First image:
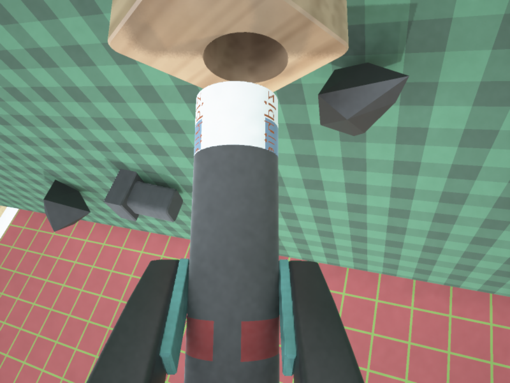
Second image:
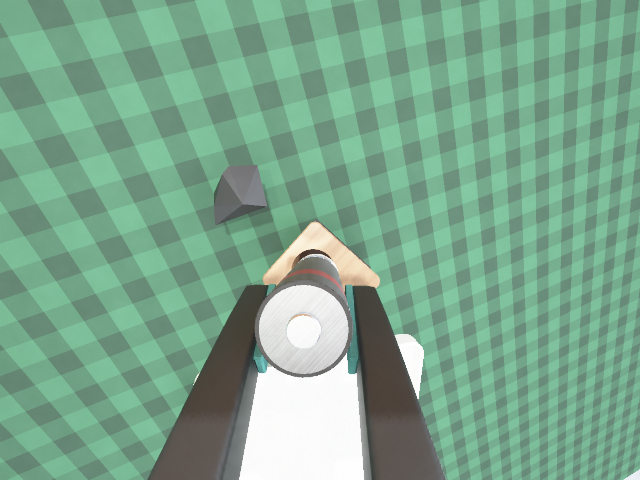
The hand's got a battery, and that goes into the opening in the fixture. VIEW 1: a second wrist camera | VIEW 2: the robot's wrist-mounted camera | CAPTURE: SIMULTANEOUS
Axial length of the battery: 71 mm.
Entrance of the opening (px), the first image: [245, 60]
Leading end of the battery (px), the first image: [237, 101]
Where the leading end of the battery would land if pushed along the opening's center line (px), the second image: [316, 271]
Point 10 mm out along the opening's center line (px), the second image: [312, 274]
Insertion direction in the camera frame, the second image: [0.00, -0.04, 1.00]
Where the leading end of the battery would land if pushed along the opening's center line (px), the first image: [238, 59]
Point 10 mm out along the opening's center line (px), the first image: [244, 95]
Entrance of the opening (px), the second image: [313, 271]
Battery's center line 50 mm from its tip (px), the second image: [309, 304]

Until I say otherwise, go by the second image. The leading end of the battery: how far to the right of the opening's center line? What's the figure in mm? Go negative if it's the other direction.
2

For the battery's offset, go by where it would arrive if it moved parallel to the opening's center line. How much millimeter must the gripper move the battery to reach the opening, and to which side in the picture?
2 mm to the left
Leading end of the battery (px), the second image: [316, 275]
